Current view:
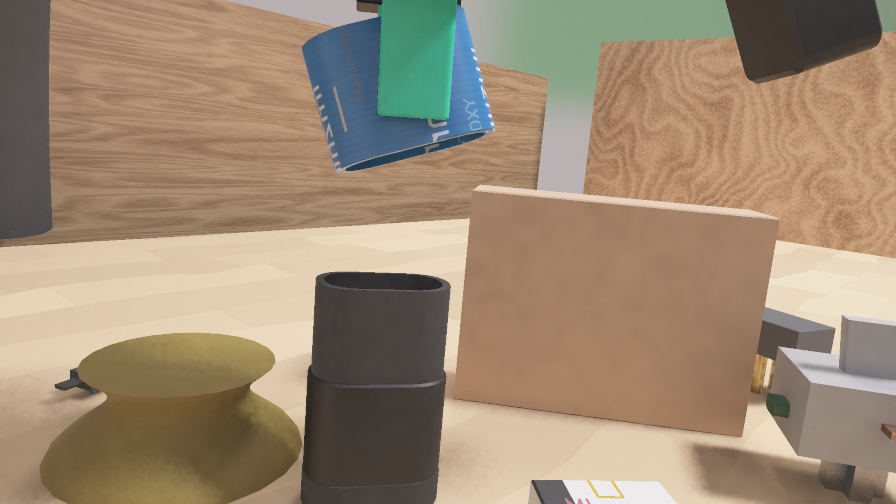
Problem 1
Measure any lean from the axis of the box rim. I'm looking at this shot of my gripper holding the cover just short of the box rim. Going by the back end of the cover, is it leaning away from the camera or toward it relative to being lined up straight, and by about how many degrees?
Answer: Away from the camera, 8°
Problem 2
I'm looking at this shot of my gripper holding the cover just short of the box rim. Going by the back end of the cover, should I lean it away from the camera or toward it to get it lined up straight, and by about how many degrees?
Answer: Toward the camera, 8°
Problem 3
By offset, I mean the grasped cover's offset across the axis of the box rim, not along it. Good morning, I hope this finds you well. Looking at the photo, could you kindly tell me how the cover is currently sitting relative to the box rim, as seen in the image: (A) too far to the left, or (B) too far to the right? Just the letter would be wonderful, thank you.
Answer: B
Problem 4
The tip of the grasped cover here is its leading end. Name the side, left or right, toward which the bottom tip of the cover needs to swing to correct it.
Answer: left
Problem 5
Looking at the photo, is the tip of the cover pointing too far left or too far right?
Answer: It's pointing too far right.
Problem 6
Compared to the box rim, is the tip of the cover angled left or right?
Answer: Right.
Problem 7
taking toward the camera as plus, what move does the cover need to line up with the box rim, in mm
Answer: -4 mm
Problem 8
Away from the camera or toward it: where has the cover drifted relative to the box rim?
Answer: Toward it
